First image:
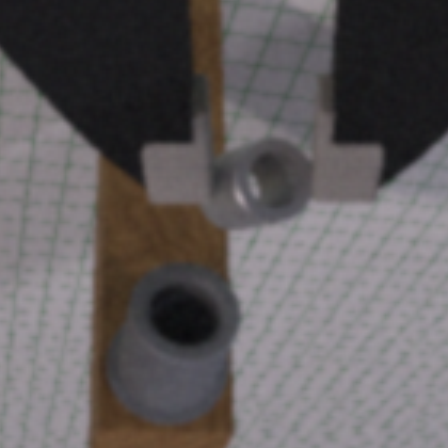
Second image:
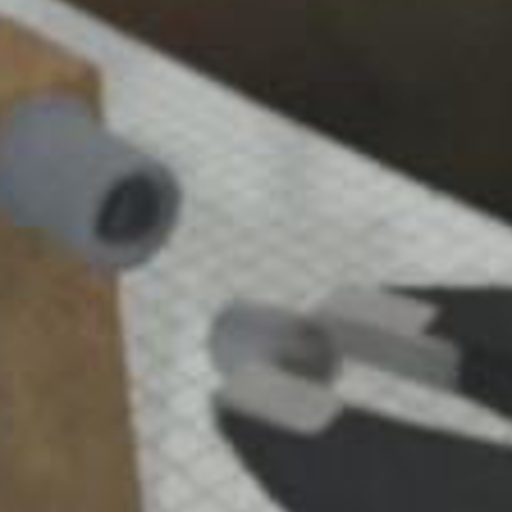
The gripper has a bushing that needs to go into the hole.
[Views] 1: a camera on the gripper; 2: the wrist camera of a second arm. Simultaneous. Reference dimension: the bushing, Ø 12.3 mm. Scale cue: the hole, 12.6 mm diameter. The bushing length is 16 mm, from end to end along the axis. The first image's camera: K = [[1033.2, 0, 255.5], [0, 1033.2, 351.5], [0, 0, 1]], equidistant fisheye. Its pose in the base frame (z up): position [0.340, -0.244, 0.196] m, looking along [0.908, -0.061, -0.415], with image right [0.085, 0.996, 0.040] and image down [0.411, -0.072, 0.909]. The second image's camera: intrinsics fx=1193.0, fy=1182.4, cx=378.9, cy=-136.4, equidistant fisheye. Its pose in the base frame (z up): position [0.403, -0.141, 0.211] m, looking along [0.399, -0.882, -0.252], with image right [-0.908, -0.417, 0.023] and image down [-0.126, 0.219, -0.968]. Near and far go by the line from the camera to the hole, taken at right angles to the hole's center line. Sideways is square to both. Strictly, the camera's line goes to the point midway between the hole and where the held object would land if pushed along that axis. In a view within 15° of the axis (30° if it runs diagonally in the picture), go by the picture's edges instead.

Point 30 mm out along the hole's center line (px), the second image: (269, 299)
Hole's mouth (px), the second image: (133, 217)

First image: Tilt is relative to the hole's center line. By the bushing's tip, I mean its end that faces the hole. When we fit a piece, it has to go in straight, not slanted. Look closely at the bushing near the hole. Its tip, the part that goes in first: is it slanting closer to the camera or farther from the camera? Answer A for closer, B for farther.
B

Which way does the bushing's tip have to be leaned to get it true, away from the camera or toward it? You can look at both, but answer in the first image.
Toward
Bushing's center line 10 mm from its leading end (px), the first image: (258, 184)
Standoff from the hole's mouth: 28.6 mm
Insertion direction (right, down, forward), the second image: [-0.75, -0.18, 0.64]
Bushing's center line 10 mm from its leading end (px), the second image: (281, 350)
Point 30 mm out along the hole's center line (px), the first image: (216, 220)
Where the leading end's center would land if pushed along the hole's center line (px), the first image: (203, 279)
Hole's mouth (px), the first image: (186, 310)
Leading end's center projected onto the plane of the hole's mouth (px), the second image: (120, 259)
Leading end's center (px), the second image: (246, 341)

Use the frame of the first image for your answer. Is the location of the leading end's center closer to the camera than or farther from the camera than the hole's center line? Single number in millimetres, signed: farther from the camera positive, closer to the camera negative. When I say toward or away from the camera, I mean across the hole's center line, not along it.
+7.1

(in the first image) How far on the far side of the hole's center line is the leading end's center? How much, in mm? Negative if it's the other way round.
+7.1
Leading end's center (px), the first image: (234, 191)
